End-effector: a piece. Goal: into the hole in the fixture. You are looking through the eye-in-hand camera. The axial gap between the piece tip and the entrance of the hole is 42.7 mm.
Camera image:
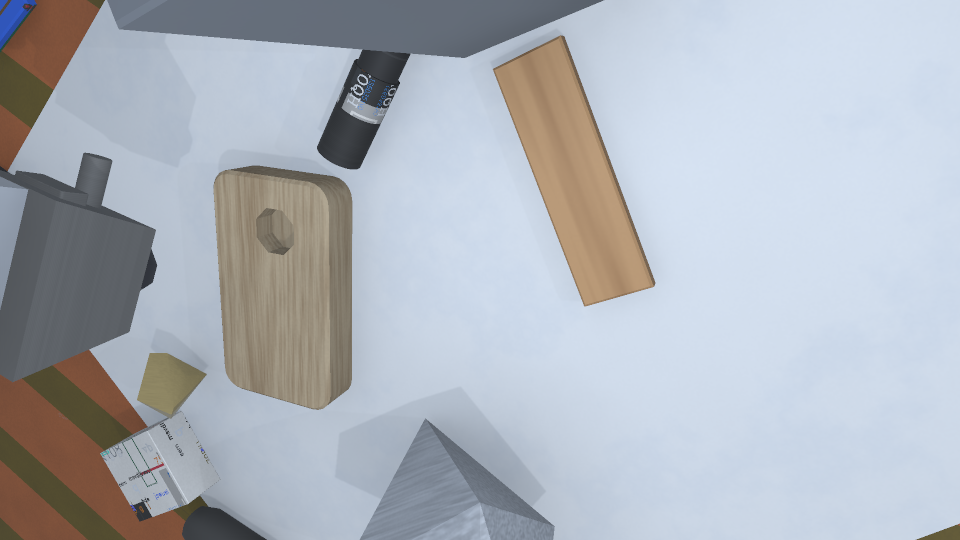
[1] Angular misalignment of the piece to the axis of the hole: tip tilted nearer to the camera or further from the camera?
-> further
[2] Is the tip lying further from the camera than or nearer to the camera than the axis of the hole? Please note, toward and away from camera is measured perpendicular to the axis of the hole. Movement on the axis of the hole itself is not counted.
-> further
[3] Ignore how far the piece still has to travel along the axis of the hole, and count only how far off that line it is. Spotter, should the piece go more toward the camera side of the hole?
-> Yes
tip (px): (139, 266)
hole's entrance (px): (274, 231)
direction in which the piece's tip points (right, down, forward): [0.36, -0.01, 0.93]
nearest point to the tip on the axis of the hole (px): (149, 271)
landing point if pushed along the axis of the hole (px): (266, 227)
